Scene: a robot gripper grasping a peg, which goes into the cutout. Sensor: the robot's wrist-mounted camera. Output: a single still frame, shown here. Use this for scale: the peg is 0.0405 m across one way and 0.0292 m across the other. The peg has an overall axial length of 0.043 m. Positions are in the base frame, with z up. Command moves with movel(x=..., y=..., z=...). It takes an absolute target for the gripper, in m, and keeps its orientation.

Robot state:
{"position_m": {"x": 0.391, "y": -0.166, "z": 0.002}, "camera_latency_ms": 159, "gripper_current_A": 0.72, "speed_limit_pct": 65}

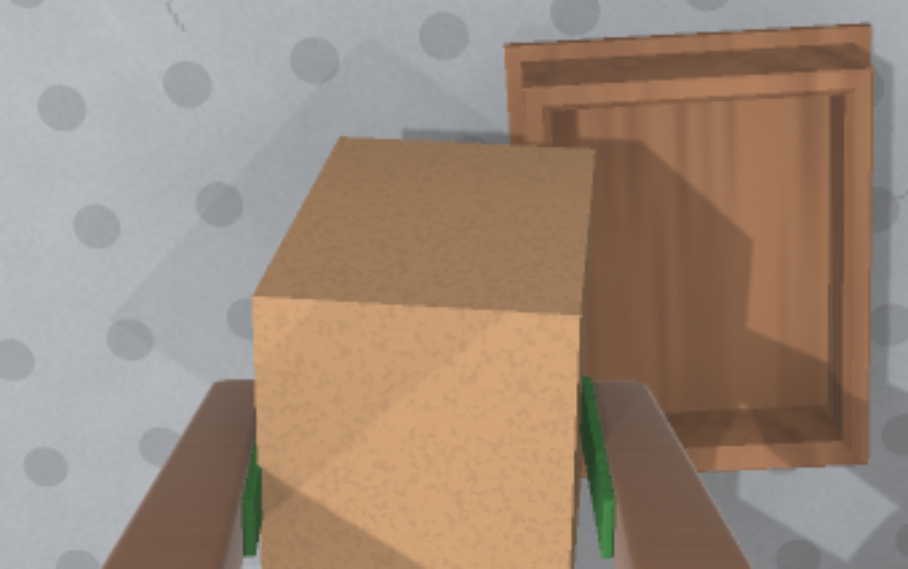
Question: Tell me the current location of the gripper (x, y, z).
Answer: {"x": 0.391, "y": -0.166, "z": 0.002}

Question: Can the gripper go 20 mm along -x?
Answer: movel(x=0.371, y=-0.166, z=0.002)

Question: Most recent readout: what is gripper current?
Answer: 0.72 A

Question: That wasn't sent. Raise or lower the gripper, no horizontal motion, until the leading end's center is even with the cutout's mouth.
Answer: movel(x=0.391, y=-0.166, z=-0.003)
